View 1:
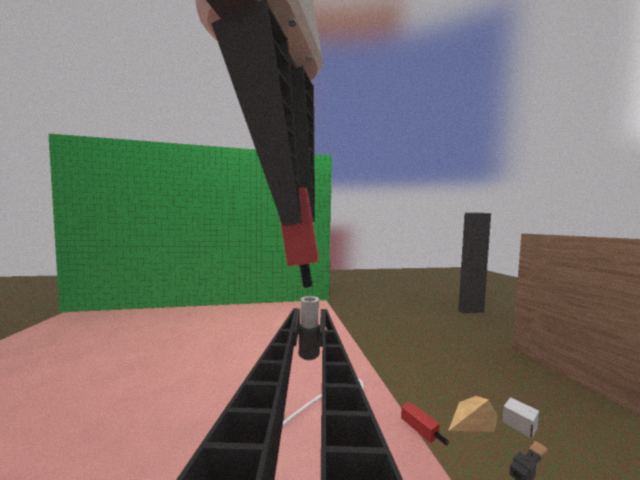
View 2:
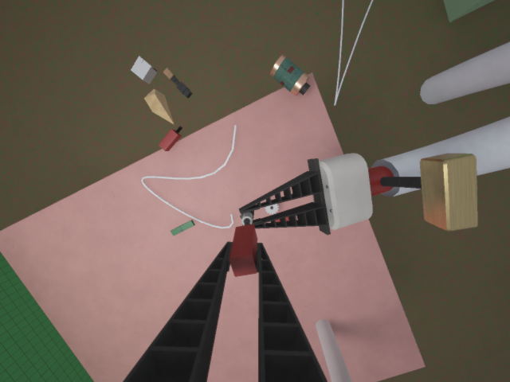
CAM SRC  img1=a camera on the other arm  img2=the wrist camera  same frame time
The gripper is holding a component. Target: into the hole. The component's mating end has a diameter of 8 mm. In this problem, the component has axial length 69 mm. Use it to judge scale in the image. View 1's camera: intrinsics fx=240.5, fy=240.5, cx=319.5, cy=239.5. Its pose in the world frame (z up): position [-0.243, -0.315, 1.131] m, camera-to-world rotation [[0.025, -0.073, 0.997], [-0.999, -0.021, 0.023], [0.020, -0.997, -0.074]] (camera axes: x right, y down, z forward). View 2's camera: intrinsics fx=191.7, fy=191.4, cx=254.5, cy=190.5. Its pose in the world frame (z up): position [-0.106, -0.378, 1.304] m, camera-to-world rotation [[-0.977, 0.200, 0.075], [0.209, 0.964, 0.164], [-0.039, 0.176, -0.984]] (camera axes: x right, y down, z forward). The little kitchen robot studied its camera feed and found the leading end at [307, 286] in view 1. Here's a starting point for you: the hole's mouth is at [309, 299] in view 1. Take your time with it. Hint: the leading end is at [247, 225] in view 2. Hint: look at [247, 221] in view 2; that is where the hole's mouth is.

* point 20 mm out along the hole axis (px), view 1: [310, 272]
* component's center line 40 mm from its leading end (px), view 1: [298, 232]
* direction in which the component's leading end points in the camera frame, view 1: [0.16, 0.99, 0.05]
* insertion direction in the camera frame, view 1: [-0.02, 1.00, 0.09]
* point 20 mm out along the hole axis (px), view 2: [245, 227]
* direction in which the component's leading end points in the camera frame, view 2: [0.02, -0.35, 0.94]
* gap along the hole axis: 9.7 mm
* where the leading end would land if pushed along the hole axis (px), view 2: [247, 222]
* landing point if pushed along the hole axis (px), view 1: [307, 299]
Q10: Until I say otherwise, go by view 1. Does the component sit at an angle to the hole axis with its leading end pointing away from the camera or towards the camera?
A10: towards
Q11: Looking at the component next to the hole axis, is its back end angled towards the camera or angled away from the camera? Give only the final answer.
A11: away
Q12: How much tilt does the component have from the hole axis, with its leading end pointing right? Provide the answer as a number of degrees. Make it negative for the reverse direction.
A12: +10
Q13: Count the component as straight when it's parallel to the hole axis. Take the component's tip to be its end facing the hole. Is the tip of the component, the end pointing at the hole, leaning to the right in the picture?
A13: Yes
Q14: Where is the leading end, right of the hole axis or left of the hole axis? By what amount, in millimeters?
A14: left, 1.6 mm
